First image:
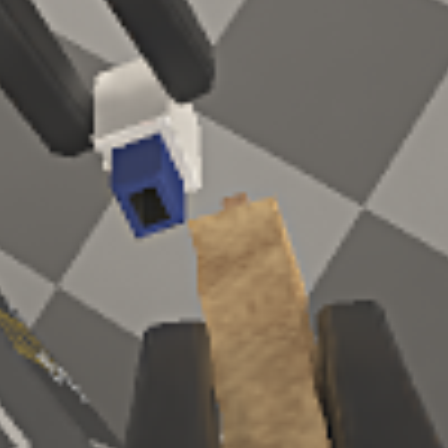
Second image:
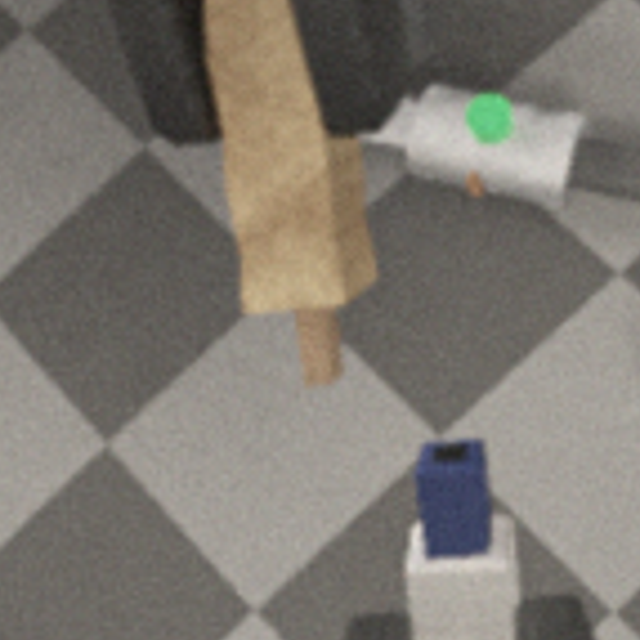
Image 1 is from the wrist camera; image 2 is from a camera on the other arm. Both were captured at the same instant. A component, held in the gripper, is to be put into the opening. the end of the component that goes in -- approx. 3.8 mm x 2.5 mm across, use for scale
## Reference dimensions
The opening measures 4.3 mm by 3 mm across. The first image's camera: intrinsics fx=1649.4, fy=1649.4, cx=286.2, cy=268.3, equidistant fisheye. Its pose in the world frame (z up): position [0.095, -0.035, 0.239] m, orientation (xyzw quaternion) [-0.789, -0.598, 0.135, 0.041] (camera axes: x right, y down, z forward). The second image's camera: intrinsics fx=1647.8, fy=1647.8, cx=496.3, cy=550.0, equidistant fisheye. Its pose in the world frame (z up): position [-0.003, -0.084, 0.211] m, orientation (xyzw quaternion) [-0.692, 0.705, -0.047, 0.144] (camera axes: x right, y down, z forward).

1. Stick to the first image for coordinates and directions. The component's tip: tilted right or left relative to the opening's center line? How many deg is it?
left, 3 deg

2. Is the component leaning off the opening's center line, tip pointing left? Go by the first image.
yes

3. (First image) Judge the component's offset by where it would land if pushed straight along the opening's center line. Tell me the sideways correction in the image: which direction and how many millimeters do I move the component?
Left, 8.9 mm

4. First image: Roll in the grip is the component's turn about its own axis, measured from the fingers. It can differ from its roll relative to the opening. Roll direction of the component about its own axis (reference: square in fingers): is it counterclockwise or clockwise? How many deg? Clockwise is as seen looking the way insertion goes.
Can't tell exactly from this view: probably between 1 deg clockwise and 32 deg counterclockwise. I'd look again from closer, or from another side.

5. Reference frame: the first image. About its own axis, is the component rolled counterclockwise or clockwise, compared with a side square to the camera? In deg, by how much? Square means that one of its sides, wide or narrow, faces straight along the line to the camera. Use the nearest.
Can't tell exactly from this view: probably between 20 deg clockwise and 13 deg counterclockwise. A closer look or another angle would help.

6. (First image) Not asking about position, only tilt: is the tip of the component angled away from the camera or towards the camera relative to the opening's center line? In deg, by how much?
towards, 5 deg

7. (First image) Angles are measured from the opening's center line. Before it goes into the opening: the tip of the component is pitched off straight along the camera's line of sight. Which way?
Toward the lens

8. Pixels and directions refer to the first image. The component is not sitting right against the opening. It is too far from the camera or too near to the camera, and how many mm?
Too near to the camera, by 3.7 mm.

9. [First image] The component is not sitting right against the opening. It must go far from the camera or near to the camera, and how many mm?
Far from the camera, by 3.7 mm.

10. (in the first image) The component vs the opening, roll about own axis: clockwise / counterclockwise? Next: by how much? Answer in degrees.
Unclear from this view: probably between 28 deg clockwise and 5 deg counterclockwise. A closer look or another angle would help.

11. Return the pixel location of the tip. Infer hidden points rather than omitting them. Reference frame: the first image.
(238, 209)

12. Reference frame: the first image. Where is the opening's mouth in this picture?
(148, 207)

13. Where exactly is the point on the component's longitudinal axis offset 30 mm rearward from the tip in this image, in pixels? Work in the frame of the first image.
(280, 426)

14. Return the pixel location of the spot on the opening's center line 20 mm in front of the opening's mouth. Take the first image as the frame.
(150, 321)

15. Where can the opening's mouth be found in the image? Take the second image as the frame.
(450, 453)

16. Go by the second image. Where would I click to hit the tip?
(324, 380)

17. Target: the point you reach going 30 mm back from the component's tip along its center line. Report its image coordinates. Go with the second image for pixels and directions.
(276, 15)

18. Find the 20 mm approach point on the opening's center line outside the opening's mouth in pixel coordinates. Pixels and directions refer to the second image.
(424, 220)

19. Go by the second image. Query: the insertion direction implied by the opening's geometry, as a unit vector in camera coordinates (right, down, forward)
[0.09, 0.90, 0.42]

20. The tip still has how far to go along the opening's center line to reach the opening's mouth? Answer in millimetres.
7.4 mm

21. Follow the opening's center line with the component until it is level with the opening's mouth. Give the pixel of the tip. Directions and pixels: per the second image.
(336, 463)

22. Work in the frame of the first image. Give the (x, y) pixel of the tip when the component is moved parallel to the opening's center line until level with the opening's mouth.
(234, 170)

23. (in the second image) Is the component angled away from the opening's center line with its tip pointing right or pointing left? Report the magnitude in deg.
0 deg
